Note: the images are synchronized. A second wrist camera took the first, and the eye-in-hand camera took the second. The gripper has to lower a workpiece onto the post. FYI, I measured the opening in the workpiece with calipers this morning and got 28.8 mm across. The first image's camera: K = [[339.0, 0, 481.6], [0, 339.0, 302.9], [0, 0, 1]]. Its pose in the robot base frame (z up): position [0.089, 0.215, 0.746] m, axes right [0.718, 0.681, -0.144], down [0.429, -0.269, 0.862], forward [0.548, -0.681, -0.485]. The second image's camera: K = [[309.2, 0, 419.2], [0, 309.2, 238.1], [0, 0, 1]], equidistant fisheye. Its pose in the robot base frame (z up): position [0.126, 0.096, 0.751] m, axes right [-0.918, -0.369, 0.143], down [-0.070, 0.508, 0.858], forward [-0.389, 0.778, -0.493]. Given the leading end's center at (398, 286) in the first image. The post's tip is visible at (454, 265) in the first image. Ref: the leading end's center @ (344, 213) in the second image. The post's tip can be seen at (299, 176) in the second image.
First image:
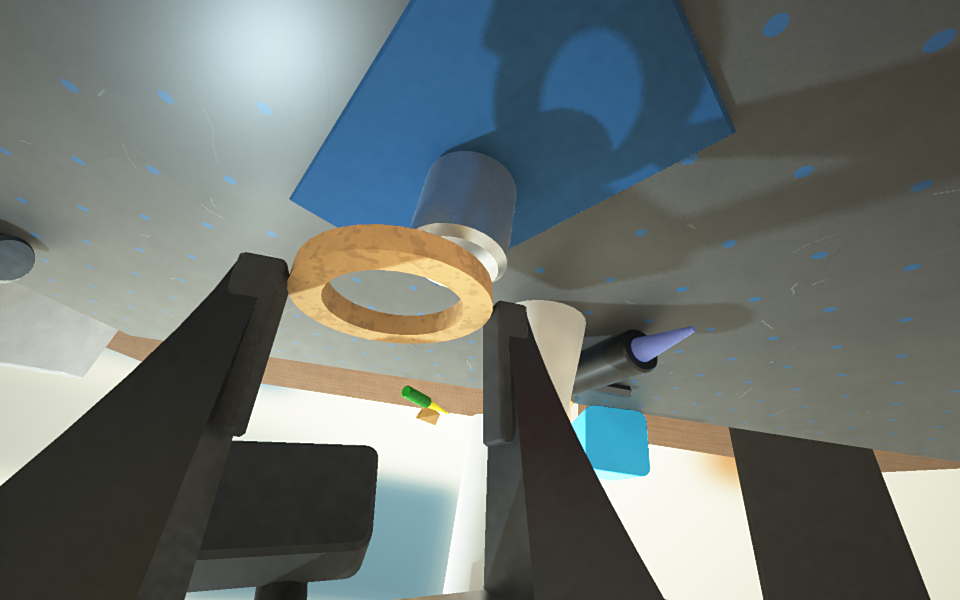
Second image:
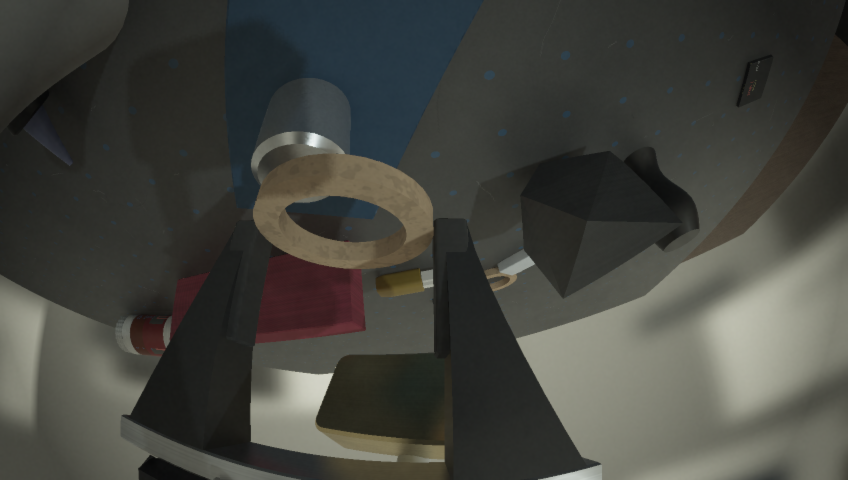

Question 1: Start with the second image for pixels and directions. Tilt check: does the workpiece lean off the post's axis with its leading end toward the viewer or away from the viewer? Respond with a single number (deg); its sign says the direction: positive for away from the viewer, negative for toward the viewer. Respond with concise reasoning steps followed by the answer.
Leading end at (344, 213)
10 mm back along its center line: (339, 252)
If it were straight, that would be at (345, 251)
The difference has a component of 1.6 px away from the viewer
At about 2.25 px/mm, that's 1.6 / 2.25 = 0.7 mm
Its tail end leans asin(0.7 / 10) = 4° that way, so its leading end points toward the viewer
=> -4
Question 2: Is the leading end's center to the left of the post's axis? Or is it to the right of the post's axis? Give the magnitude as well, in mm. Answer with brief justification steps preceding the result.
Leading end at (344, 213), post at (299, 176)
Gap along the axis ≈ 11.6 mm
Pushed straight on, it lands at (344, 176)
Its miss has a component of 45.2 px to the right
Scale that way ≈ 3.93 px/mm
Offset = 45.2 / 3.93 = 11.5 mm
=> right, 11.5 mm
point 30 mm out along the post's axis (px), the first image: (427, 384)
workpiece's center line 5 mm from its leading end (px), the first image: (395, 306)
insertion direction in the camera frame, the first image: [0.14, -0.86, 0.49]
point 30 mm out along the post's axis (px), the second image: (290, 289)
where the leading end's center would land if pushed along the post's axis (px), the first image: (411, 244)
